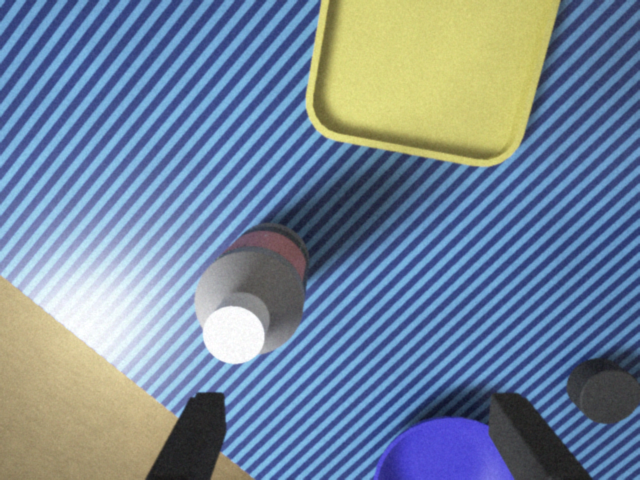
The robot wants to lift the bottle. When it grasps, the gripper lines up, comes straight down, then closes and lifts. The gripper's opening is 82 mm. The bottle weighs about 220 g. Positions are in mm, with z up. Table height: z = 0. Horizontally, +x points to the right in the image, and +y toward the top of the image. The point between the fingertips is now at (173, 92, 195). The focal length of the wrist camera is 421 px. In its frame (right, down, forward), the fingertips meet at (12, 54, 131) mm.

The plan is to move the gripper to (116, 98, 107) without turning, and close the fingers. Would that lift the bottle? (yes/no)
yes

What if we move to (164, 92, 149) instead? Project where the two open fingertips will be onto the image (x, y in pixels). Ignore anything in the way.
(229, 346) and (425, 346)

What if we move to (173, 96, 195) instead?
(225, 402) and (489, 403)

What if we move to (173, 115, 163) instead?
(242, 307) and (461, 307)

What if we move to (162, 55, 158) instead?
(224, 438) and (421, 439)
